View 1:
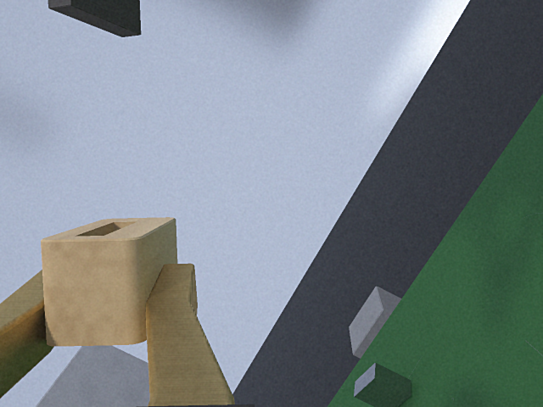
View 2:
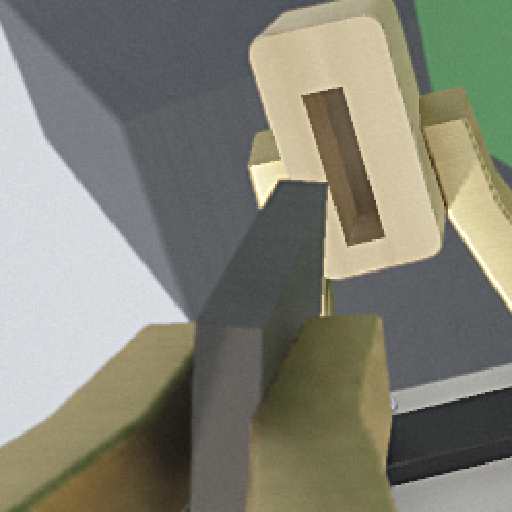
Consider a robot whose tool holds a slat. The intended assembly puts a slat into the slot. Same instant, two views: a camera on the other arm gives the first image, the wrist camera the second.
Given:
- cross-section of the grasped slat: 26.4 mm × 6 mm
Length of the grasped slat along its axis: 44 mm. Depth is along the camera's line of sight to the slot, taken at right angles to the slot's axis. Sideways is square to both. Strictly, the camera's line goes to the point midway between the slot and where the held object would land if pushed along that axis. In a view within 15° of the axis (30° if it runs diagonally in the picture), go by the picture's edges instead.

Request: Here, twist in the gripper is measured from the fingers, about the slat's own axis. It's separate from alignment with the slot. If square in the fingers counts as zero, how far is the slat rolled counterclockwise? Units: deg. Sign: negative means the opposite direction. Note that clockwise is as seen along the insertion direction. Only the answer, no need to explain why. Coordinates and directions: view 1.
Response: -9
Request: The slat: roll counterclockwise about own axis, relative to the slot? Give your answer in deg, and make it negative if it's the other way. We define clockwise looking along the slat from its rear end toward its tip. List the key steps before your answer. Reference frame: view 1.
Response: Across its tip, its midline runs from [88, 24] to [109, 21]
Matched to the slot, that would run from [86, 23] to [111, 23]
So it's rolled about 19° clockwise
Final answer: -19
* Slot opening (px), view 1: [109, 228]
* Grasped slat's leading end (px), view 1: [99, 23]
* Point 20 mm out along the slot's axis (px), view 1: [105, 147]
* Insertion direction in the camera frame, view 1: [0.02, 1.00, 0.08]
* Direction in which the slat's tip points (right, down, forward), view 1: [0.02, 1.00, 0.08]
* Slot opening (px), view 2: [344, 168]
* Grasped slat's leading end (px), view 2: [299, 278]
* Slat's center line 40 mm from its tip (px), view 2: [235, 434]
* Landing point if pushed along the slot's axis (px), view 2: [344, 168]
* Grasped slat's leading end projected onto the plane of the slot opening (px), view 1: [109, 228]
